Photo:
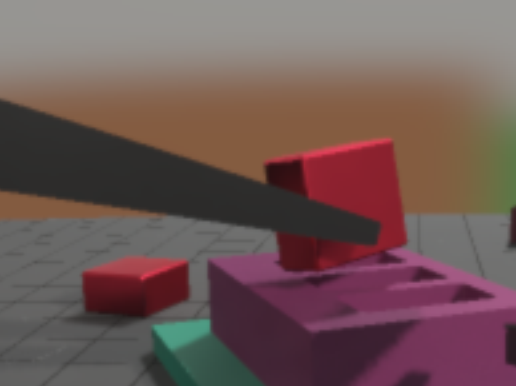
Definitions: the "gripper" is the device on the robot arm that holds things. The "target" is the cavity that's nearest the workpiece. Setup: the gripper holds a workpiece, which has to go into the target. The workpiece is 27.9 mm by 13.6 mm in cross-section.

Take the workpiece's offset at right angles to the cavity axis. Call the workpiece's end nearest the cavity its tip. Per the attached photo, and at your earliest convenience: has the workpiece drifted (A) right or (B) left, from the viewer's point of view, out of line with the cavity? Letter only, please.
B
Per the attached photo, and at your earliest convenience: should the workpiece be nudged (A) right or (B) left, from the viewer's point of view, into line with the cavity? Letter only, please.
A
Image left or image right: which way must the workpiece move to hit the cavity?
Image right
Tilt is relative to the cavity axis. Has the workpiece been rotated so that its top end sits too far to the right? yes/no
no
